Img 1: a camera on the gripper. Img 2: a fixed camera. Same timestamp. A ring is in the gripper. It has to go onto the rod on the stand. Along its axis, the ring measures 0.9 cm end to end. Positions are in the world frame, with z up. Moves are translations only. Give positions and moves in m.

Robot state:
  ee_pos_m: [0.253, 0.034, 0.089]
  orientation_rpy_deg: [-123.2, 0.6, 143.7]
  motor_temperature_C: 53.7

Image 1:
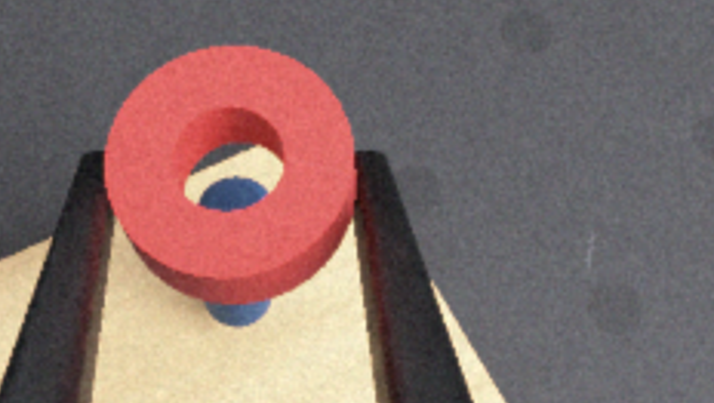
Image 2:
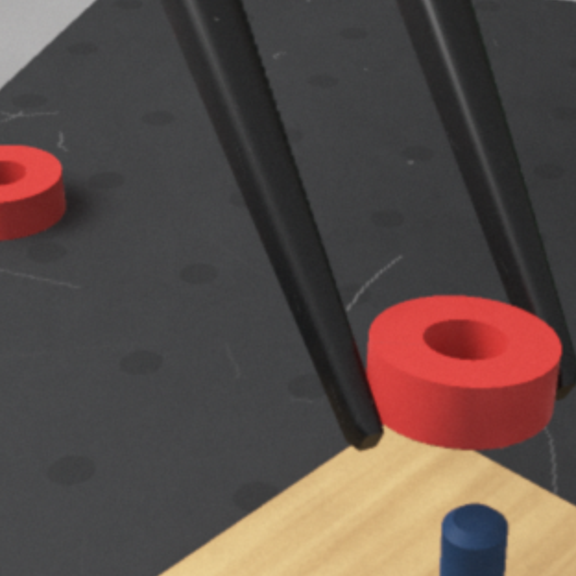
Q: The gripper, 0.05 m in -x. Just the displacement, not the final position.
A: [-0.050, 0.000, 0.000]
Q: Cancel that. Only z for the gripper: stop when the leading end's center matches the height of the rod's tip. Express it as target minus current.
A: [0.000, 0.000, -0.016]
